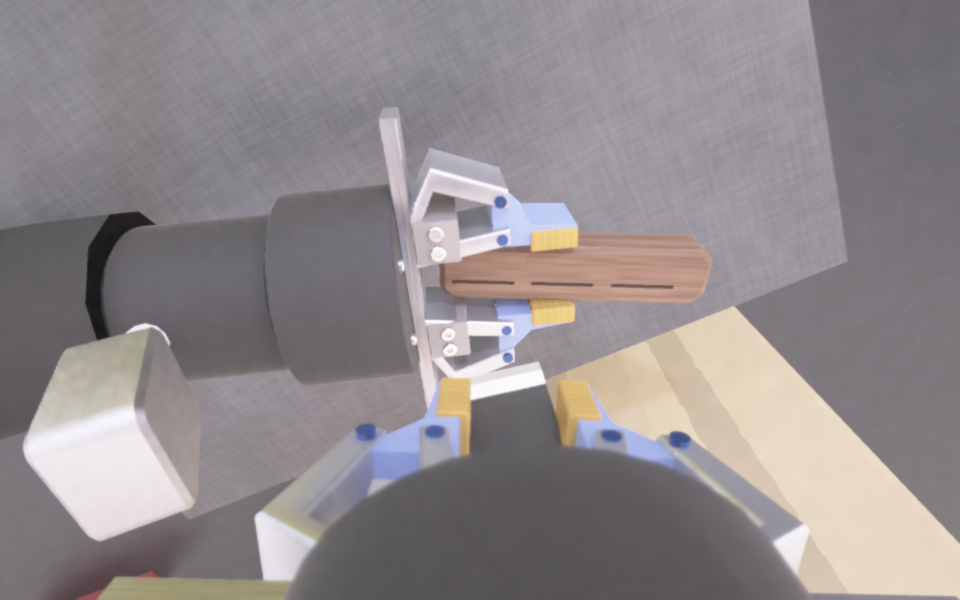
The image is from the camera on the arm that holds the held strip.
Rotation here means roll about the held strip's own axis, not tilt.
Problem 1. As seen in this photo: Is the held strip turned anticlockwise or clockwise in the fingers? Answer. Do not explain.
Anticlockwise
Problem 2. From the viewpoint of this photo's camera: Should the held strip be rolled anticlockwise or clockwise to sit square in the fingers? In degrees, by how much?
13 degrees clockwise
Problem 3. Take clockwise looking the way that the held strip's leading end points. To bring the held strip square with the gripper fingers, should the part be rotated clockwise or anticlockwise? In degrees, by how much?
13 degrees clockwise
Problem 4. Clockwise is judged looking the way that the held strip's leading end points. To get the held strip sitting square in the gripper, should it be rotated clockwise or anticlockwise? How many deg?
13 degrees clockwise
